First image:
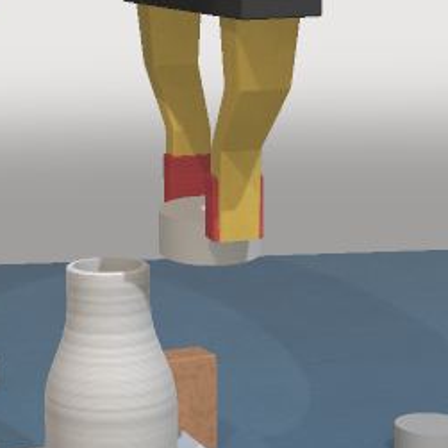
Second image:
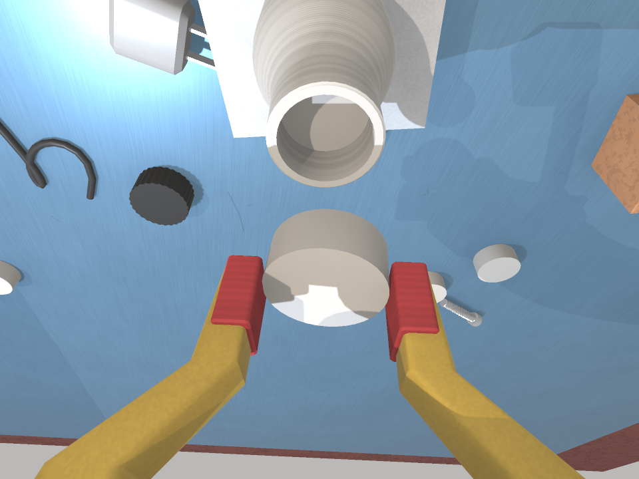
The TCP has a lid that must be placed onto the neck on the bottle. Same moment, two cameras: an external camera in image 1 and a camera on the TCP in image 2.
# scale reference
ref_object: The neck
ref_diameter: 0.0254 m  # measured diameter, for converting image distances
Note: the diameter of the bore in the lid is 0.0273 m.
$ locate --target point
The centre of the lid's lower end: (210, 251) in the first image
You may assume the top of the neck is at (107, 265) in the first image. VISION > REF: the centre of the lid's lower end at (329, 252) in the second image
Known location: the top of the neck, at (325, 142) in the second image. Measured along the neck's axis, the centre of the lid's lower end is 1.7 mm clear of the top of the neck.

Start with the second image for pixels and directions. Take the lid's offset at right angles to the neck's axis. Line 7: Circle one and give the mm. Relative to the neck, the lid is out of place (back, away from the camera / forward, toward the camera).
Back, away from the camera, 33.6 mm

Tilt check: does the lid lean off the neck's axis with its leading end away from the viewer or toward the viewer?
away

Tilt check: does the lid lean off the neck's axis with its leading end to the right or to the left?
right
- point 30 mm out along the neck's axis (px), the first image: (105, 167)
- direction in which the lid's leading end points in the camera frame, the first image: [0.04, 0.97, 0.25]
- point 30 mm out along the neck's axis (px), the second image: (327, 247)
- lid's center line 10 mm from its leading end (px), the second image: (326, 280)
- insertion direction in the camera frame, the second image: [0.00, -0.74, 0.67]
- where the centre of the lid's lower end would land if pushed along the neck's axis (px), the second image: (329, 247)
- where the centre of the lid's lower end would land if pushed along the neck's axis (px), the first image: (210, 256)
